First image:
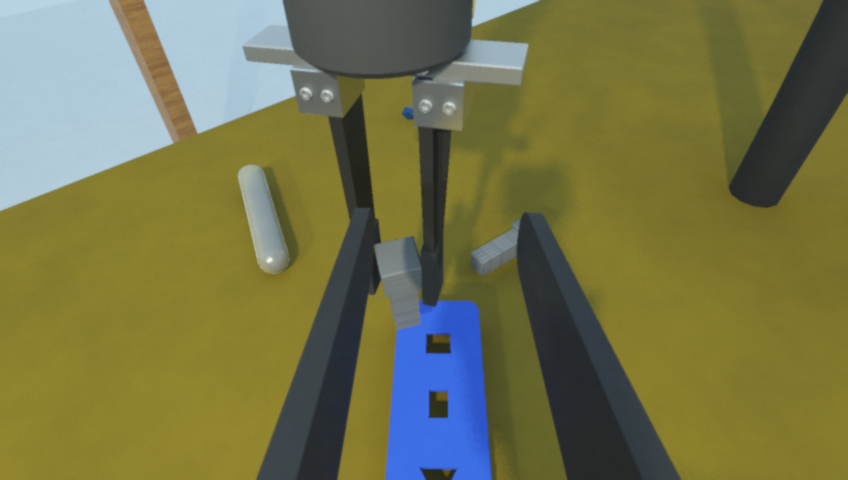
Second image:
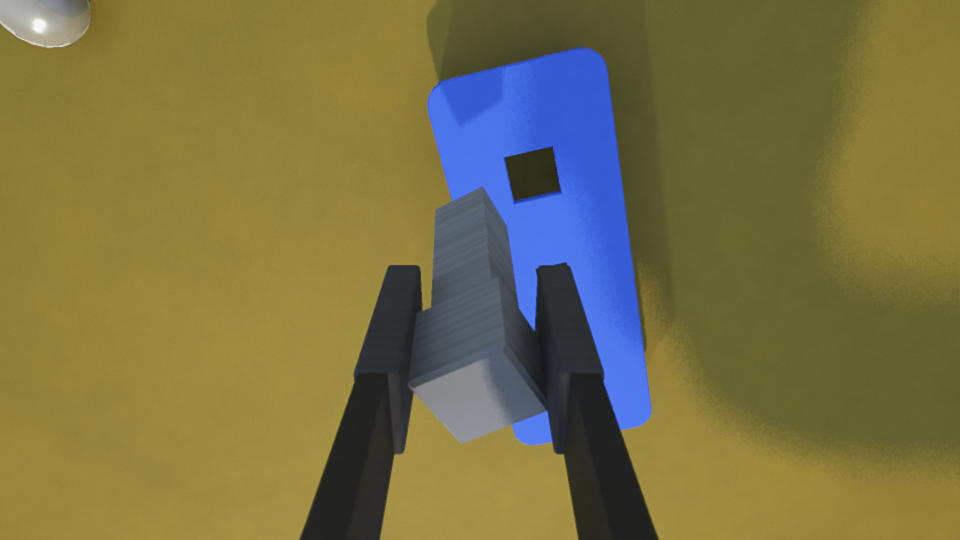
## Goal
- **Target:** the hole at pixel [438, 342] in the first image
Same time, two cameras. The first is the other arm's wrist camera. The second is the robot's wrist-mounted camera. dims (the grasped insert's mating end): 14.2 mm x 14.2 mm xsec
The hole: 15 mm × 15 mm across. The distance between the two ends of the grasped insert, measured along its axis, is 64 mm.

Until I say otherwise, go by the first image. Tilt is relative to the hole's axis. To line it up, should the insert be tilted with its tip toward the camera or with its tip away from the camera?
Tilt it 10° with its tip toward the camera.

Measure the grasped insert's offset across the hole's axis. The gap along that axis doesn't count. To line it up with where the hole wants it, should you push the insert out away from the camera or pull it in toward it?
Pull in

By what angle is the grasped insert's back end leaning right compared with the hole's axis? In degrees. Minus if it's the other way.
-1

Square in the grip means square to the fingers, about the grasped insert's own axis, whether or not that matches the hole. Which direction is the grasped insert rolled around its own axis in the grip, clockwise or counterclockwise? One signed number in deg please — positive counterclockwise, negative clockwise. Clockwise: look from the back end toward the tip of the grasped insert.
29

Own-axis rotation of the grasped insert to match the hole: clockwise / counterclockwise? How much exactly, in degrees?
Clockwise, 16°

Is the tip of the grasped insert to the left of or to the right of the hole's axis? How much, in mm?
Left, 18.8 mm
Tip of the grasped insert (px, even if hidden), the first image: (405, 317)
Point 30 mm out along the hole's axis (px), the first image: (438, 312)
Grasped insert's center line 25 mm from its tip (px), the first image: (403, 296)
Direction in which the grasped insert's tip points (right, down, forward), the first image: [0.03, 0.59, 0.81]
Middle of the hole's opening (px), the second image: (533, 175)
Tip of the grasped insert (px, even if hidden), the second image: (471, 216)
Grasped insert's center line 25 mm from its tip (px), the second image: (474, 271)
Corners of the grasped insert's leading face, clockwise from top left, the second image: (440, 208), (480, 188), (502, 223), (463, 242)
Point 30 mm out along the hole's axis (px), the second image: (542, 210)
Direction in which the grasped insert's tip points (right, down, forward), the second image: [-0.04, -0.58, 0.81]
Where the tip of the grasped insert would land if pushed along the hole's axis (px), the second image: (472, 187)
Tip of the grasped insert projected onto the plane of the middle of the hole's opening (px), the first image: (407, 341)

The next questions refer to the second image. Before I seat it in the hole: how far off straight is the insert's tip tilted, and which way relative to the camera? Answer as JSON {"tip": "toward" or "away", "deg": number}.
{"tip": "toward", "deg": 10}

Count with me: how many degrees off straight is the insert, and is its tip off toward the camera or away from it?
10 degrees, toward the camera.
